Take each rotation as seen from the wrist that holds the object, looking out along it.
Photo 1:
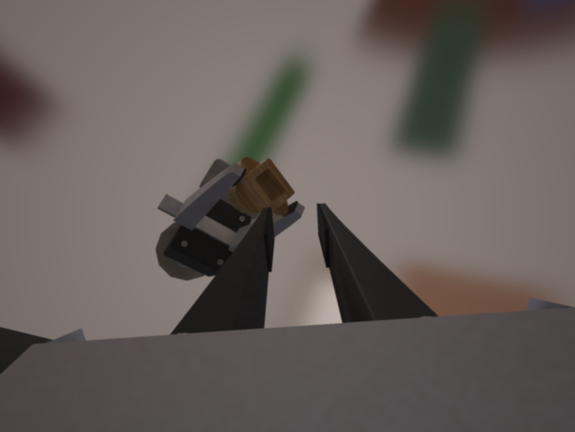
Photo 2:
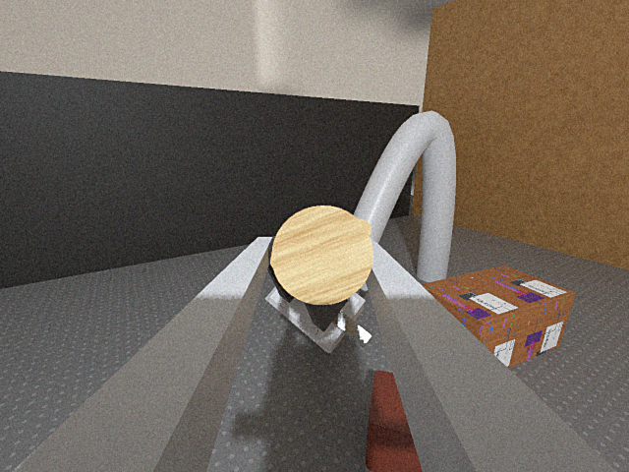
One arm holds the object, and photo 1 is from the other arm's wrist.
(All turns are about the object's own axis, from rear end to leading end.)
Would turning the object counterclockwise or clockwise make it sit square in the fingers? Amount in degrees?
Clockwise, 21°
